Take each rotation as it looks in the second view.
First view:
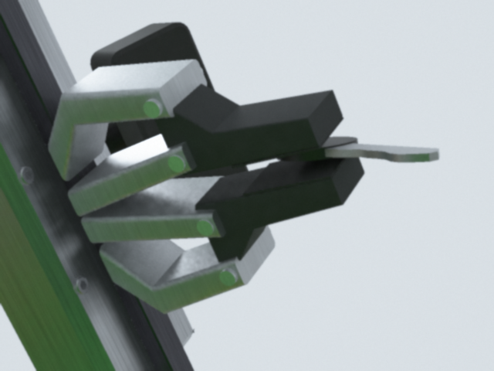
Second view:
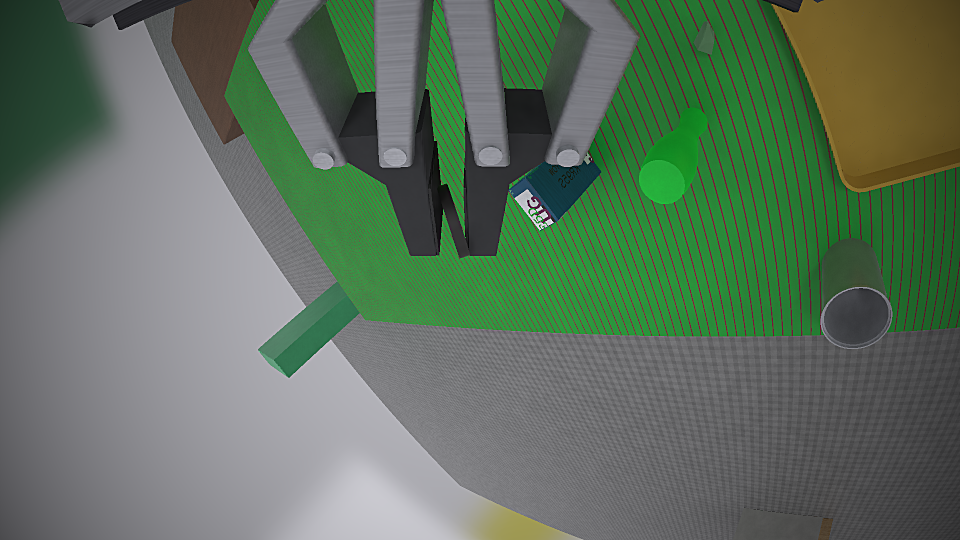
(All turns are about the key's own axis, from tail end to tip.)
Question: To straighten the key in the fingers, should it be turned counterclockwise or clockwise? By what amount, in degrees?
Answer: Clockwise, 18.4°
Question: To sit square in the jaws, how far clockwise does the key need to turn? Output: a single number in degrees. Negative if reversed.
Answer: 18.4
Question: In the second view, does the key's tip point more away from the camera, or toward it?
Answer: Away
